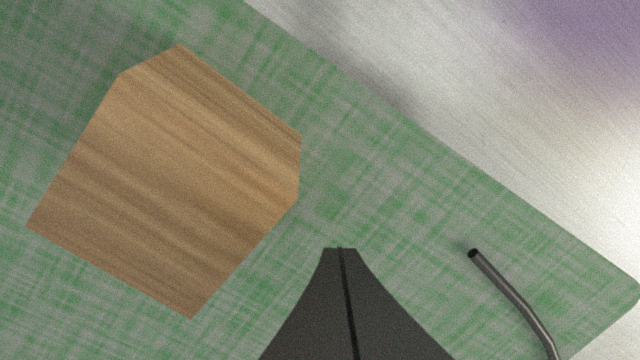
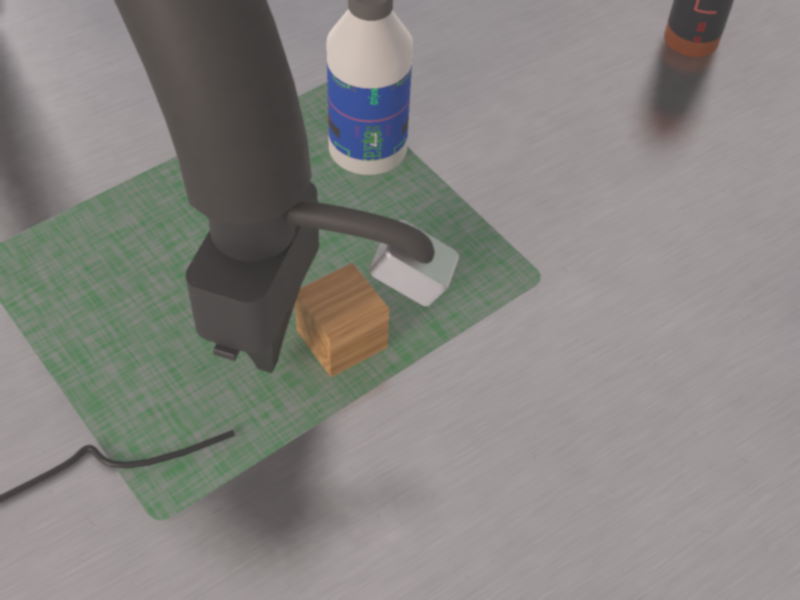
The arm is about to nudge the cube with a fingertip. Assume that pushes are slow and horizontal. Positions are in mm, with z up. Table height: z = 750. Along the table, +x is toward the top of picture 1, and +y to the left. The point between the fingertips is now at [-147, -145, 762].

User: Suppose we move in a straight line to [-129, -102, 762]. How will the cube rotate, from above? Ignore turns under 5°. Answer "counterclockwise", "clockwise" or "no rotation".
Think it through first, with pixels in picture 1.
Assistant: The push goes from [338, 258] to [198, 210].
In picture 1, it goes mostly left.
The center of mass is at [185, 173]. Projected to the push's height, it's at [194, 158].
The push's line passes below the center of mass.
Pushing left, below the center of mass, turns it clockwise.
Answer: clockwise
